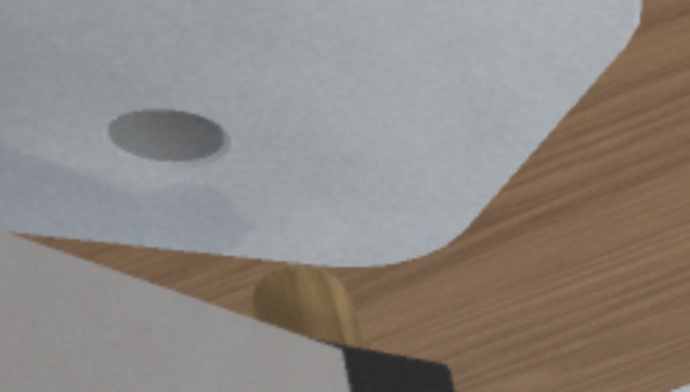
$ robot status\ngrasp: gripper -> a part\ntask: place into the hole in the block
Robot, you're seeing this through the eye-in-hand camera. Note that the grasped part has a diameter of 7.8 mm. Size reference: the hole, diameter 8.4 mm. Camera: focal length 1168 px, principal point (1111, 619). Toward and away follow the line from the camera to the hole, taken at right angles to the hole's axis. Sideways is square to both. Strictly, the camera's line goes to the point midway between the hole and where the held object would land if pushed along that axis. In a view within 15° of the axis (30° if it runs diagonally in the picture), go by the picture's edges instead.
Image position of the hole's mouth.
(168, 140)

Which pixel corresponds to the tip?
(294, 269)

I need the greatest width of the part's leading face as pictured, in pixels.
46

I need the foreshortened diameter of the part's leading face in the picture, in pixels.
20

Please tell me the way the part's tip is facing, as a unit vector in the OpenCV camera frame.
[-0.31, -0.94, 0.12]

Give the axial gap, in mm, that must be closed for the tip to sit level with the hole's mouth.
13.8 mm

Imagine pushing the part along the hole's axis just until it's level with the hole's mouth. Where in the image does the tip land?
(255, 133)

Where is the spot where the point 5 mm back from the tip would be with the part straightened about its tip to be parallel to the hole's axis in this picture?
(308, 319)

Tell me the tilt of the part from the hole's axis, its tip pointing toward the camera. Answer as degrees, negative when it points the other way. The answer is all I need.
-2

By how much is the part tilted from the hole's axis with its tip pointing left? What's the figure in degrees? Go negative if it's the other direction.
-1
